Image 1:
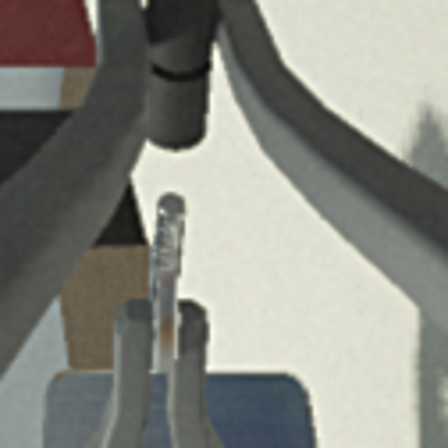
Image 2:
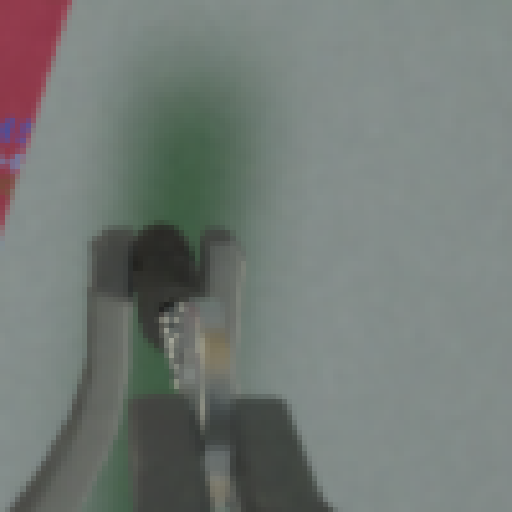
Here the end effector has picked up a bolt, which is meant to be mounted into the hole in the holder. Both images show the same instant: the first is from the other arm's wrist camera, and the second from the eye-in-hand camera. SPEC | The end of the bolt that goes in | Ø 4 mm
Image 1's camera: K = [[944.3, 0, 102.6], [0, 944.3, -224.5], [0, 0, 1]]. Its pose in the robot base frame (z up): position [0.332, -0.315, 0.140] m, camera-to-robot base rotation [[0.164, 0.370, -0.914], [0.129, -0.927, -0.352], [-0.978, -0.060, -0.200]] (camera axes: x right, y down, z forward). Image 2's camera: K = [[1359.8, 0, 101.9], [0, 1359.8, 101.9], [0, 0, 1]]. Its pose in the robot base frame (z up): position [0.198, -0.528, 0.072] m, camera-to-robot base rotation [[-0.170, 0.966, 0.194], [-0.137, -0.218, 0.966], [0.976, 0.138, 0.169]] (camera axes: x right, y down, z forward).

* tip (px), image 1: (171, 202)
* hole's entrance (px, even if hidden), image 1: (173, 126)
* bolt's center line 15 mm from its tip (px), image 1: (164, 286)
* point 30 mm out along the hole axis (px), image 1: (161, 311)
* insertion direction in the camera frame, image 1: [0.02, -0.93, -0.37]
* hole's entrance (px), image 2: (176, 319)
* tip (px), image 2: (180, 323)
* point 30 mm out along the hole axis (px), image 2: (205, 443)
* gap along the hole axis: 19 mm
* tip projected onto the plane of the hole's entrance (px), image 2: (165, 260)
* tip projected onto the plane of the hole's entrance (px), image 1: (179, 87)

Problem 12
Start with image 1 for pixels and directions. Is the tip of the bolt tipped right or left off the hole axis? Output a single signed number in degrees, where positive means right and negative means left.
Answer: 1

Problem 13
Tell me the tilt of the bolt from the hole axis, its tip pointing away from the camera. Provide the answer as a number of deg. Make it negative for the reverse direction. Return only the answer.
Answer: 0

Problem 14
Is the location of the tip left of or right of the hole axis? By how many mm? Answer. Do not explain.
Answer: 0 mm

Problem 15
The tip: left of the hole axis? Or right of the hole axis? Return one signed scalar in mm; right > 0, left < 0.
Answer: 0

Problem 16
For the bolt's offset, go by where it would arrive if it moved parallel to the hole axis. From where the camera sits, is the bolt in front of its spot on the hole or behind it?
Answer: behind

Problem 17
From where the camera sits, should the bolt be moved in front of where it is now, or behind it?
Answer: in front
